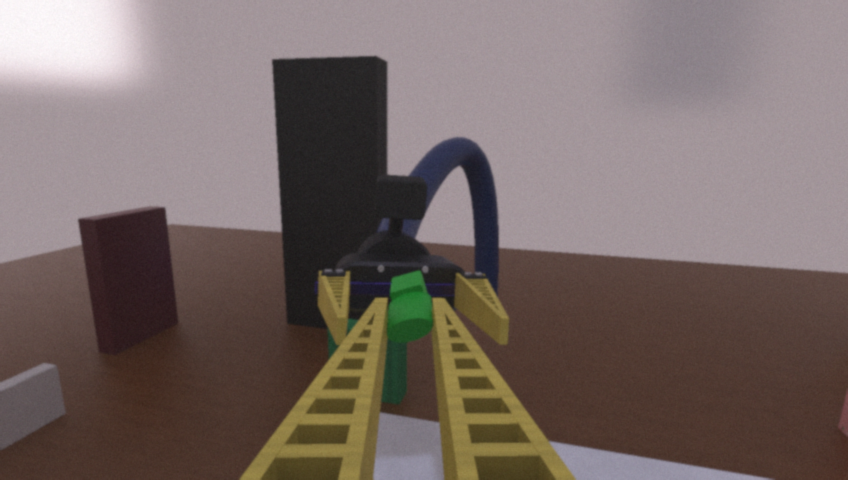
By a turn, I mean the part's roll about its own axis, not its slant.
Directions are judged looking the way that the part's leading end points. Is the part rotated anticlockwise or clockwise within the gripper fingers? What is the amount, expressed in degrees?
16° anticlockwise
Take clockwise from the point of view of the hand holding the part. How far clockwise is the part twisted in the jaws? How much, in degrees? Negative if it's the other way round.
-16
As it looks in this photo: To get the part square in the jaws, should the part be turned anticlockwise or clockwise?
clockwise
